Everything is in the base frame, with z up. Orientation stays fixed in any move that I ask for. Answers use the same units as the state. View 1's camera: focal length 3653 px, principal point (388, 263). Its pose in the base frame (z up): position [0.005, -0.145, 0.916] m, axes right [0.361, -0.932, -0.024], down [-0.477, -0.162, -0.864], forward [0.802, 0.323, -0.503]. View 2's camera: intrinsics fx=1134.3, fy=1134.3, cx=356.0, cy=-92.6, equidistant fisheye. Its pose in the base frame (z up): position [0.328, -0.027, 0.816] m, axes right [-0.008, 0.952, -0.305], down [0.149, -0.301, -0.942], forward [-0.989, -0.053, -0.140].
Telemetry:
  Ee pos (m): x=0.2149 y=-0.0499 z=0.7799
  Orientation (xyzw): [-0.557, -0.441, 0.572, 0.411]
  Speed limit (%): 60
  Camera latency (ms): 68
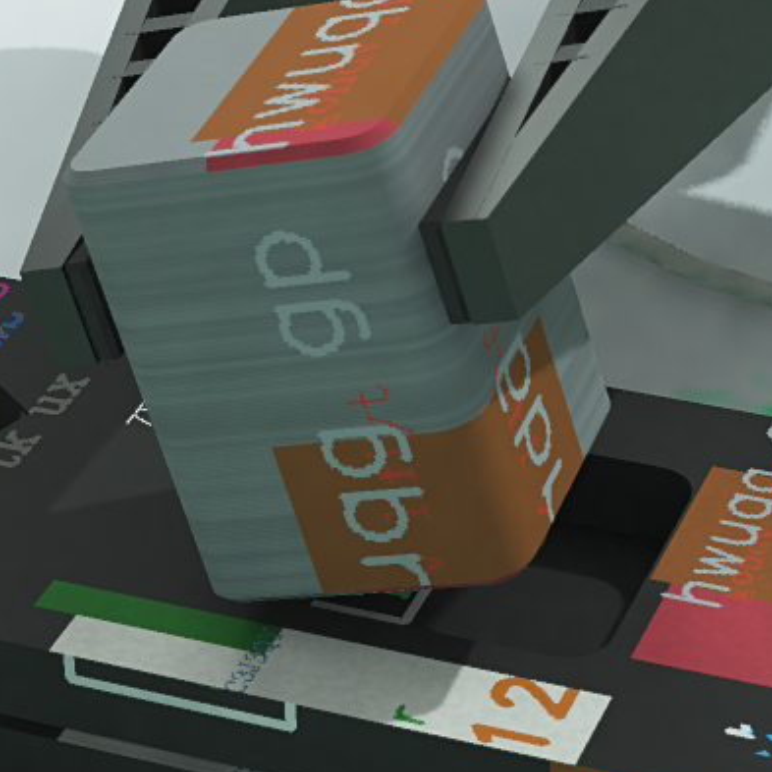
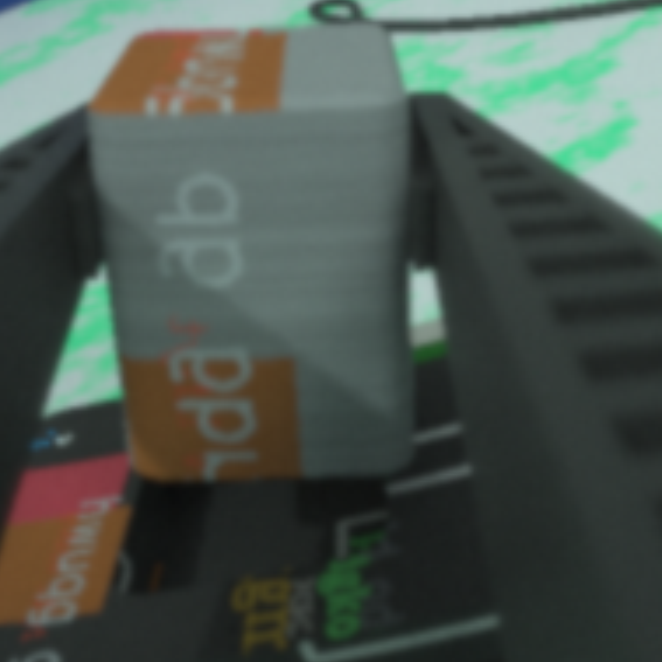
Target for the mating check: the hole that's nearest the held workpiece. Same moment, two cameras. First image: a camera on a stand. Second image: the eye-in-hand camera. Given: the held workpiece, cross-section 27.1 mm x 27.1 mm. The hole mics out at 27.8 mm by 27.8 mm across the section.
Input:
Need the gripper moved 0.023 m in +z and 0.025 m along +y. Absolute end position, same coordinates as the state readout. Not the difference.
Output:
x=0.2149 y=-0.0249 z=0.8029

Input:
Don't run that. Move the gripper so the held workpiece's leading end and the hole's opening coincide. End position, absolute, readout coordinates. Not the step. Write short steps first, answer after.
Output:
Now at x=0.2149 y=-0.0499 z=0.7799
Move by x=0.0056 y=-0.0038 z=-0.0058
x: 0.2149 + 0.0056 = 0.2205
y: -0.0499 - 0.0038 = -0.0537
z: 0.7799 - 0.0058 = 0.7741
So: x=0.2205 y=-0.0537 z=0.7741
